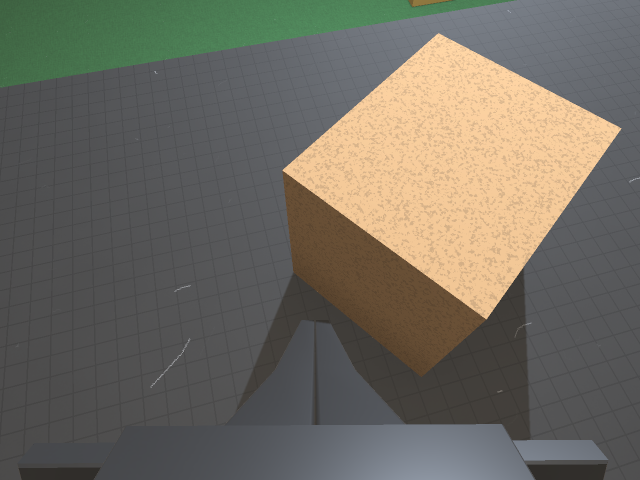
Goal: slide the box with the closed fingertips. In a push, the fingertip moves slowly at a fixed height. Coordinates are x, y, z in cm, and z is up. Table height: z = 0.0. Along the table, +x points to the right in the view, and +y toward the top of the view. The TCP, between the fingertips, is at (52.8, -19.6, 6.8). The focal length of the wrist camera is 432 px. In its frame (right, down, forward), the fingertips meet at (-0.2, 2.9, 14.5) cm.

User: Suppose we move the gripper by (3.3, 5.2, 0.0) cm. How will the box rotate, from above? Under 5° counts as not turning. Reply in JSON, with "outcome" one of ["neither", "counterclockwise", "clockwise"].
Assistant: {"outcome": "clockwise"}

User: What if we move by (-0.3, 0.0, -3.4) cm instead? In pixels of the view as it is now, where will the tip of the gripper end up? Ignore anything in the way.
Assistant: (307, 352)

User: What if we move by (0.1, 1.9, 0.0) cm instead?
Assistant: (319, 276)

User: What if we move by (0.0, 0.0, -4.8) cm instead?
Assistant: (315, 360)

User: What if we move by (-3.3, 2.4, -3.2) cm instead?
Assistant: (237, 295)

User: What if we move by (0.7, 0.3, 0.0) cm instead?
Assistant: (335, 318)

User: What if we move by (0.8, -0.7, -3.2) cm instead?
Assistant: (334, 370)

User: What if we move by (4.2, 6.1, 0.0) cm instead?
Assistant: (419, 179)
